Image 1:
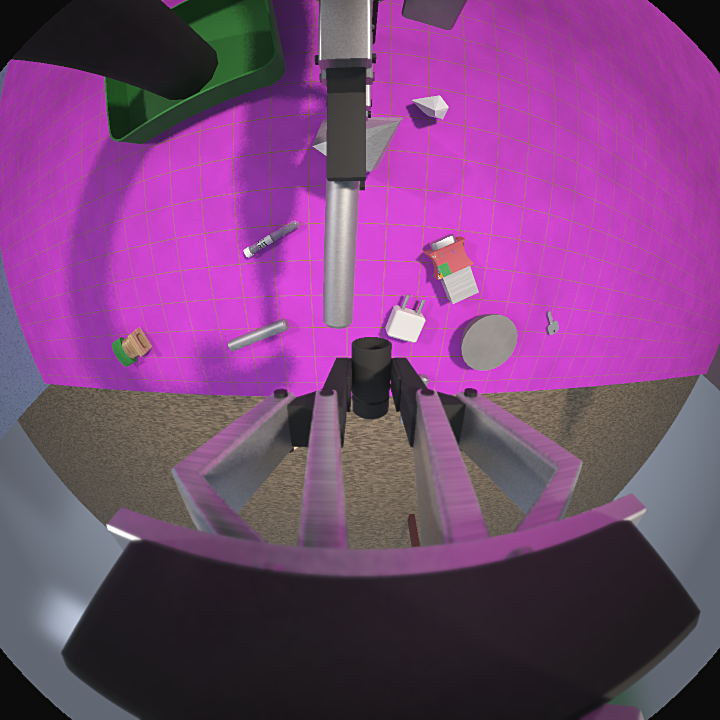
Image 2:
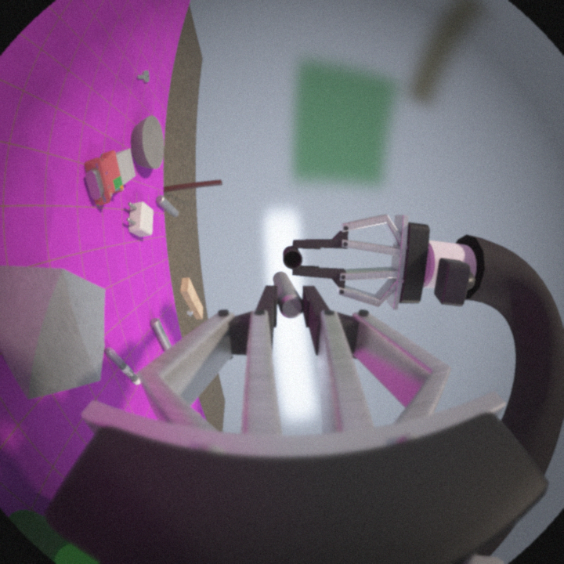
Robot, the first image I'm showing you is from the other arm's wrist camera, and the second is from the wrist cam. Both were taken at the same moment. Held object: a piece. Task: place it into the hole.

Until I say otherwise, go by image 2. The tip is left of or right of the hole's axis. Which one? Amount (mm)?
left, 11 mm
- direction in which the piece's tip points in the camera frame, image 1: [-0.05, 0.88, 0.47]
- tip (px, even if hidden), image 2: (280, 278)
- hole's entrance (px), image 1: (371, 343)
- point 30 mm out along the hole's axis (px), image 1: (372, 279)
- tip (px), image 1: (337, 324)
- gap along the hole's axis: 6 mm
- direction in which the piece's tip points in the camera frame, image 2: [-0.09, -0.22, 0.97]
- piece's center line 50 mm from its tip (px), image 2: (286, 292)
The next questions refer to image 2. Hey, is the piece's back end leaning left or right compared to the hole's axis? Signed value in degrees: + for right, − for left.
5
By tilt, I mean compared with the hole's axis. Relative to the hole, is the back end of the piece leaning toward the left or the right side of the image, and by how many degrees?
Toward the right side, 5 degrees
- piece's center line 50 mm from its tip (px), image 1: (341, 223)
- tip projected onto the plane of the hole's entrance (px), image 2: (280, 277)
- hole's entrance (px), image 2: (292, 259)
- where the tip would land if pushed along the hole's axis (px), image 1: (337, 335)
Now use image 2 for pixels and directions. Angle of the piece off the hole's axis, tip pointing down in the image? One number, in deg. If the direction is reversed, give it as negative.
3
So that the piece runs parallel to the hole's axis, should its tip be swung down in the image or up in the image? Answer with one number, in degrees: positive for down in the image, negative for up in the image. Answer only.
-3
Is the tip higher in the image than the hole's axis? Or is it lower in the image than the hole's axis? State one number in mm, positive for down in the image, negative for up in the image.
17
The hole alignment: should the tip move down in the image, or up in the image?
up
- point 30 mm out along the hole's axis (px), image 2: (294, 266)
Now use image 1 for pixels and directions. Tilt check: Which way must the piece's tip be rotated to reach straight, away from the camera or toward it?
The tip must be rotated 5° toward the camera.
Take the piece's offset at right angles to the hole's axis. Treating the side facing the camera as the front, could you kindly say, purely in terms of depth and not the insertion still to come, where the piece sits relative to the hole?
Behind it
